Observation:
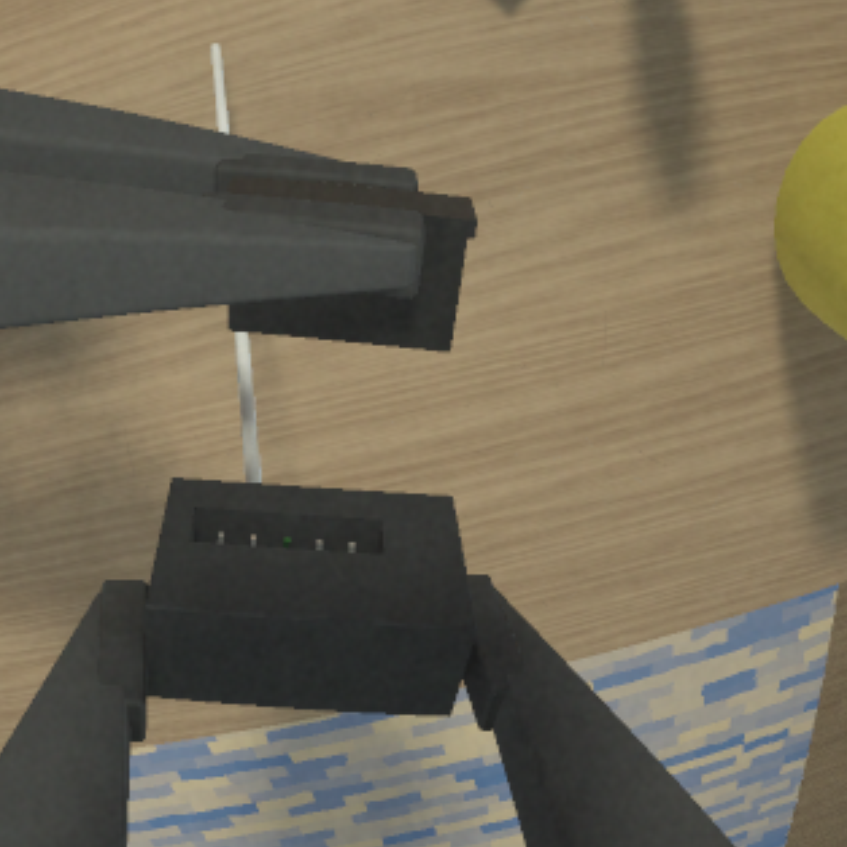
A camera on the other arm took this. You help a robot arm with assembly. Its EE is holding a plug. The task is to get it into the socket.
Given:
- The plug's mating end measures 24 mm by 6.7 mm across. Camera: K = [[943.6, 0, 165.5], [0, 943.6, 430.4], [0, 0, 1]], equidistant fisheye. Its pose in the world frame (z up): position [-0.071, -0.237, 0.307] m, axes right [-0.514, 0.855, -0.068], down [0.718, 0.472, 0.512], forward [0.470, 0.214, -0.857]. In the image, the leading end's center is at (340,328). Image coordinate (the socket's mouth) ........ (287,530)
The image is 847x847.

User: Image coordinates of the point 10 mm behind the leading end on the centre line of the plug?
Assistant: (347,243)

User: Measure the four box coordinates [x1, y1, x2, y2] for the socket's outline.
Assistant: [189, 507, 384, 554]

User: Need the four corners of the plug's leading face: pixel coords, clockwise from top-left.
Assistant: (235,305), (446,325), (450,354), (227,331)

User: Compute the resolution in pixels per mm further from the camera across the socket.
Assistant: 5.0

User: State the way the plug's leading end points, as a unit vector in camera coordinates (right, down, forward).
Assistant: [0.01, 0.83, 0.55]

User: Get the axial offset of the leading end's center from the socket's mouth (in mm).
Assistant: 28.6

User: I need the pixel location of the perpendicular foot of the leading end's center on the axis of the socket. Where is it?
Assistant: (304,326)

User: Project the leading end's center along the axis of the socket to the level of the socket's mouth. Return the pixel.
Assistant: (318,531)

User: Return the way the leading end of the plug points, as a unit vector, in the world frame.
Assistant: [0.85, 0.52, -0.05]

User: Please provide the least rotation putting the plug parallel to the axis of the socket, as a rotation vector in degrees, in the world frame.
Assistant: [0, 0, 0]

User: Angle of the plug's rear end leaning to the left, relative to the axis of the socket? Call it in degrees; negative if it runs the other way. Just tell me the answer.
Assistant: 0

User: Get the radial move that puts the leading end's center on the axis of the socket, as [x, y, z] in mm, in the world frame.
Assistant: [2.0, -3.3, 0.0]

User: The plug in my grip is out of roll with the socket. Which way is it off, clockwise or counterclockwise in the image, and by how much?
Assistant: Clockwise, by 4°.

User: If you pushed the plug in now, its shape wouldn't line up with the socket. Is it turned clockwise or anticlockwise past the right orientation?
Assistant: It's turned clockwise past it.

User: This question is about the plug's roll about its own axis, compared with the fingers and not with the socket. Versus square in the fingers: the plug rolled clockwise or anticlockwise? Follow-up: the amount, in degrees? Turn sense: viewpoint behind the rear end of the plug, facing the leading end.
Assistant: 0°

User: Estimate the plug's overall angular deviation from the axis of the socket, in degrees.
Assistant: 0
